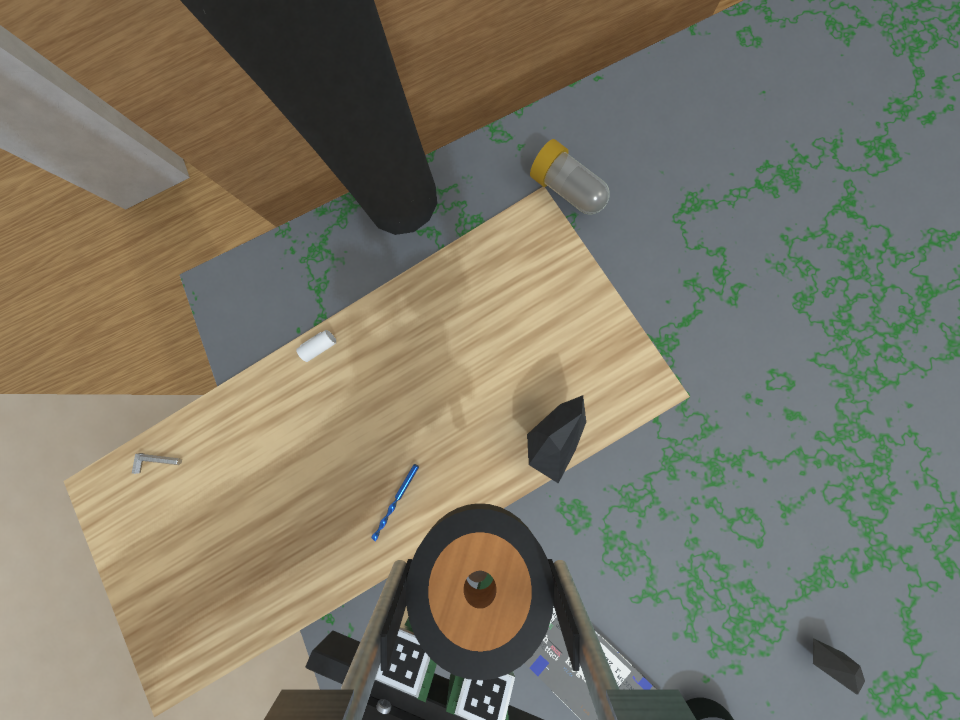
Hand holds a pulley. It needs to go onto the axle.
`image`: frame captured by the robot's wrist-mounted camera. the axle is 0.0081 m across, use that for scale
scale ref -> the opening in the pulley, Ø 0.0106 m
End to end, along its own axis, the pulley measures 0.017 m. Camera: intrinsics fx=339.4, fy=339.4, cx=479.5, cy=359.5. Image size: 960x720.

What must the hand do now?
Shift the pulley 0.1 cm to the left. Then push it straight on.

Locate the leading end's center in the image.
x=480, y=572

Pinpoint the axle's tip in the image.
x=477, y=570

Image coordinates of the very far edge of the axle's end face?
x=477, y=582

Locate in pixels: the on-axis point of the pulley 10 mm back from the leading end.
x=480, y=582

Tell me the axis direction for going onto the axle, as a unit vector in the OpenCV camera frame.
[0.00, 0.28, 0.96]

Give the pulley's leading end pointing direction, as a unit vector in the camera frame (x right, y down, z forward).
[0.00, 0.28, 0.96]

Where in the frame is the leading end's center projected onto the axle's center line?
x=477, y=574

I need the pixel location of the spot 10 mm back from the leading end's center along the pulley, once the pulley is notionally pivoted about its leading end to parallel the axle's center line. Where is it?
x=479, y=582

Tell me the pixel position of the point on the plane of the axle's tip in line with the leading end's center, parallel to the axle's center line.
x=480, y=569
